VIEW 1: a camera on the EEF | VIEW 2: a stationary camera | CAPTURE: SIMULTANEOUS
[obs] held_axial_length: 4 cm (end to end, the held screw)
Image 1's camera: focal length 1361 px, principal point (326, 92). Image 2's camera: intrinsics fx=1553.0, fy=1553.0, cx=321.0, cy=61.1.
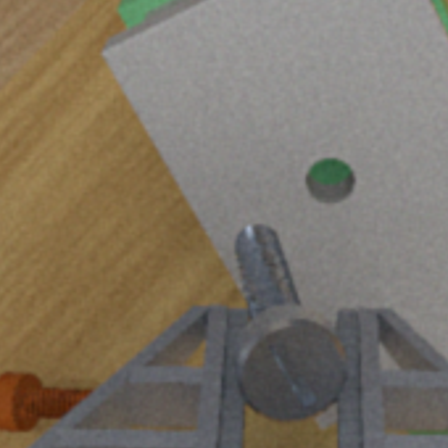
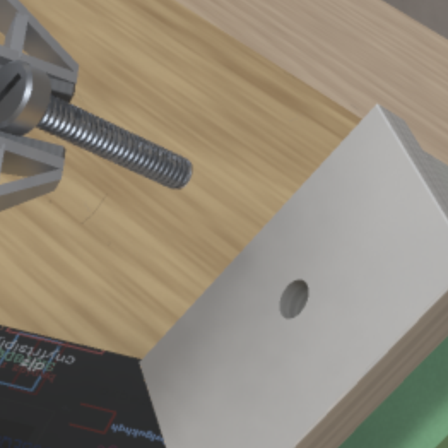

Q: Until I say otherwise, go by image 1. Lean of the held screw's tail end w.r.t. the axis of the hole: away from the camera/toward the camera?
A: toward
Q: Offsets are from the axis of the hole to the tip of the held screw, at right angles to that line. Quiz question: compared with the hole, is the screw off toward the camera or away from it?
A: Toward it
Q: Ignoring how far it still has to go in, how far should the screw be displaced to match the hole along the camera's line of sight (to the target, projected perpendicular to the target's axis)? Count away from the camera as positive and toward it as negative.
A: +4 mm
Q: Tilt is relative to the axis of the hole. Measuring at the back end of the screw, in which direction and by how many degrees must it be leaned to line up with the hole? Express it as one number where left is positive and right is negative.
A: +7°
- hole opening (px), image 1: (330, 181)
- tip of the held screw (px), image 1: (257, 244)
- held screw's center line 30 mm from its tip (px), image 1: (282, 335)
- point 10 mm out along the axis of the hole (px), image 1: (331, 206)
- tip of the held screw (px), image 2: (181, 174)
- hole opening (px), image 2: (293, 299)
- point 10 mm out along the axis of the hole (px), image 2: (254, 279)
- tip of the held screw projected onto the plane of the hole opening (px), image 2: (311, 243)
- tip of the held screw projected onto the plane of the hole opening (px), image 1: (264, 156)
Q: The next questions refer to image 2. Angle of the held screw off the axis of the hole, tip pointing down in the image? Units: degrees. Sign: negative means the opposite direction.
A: -2
